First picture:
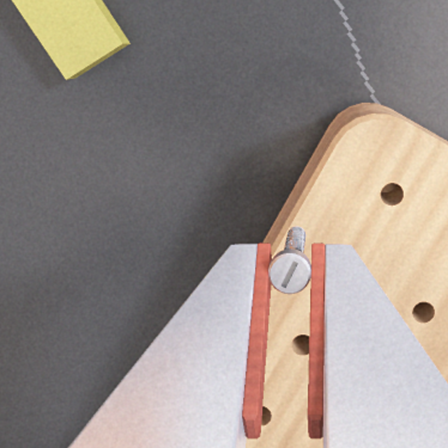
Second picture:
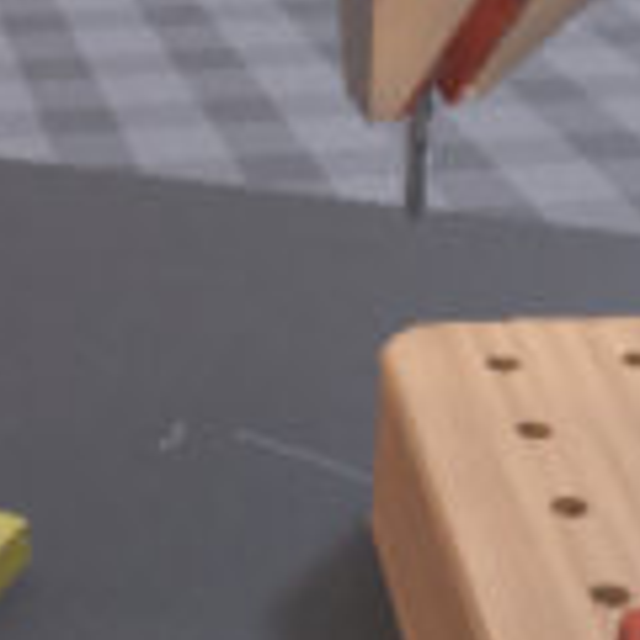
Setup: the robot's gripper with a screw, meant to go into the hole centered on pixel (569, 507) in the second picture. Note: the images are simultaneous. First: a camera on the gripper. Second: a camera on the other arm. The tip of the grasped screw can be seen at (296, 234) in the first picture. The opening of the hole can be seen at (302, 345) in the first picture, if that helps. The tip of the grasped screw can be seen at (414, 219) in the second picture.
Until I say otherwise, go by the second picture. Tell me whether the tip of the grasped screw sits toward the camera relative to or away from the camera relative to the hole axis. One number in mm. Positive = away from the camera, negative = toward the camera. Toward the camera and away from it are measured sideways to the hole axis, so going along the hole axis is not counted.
21
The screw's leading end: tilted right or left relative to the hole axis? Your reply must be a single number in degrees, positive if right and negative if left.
1.2
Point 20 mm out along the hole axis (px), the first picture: (301, 390)
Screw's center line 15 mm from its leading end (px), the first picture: (291, 261)
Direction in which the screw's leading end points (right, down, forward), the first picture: [0.00, -0.20, 0.98]
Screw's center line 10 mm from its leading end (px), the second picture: (417, 137)
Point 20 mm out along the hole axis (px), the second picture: (589, 347)
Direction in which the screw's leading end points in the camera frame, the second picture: [0.01, 0.85, 0.53]
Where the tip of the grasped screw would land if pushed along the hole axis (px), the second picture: (401, 404)
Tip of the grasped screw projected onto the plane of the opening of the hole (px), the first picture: (299, 202)
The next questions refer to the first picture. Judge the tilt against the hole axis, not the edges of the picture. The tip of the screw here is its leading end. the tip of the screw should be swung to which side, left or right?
left
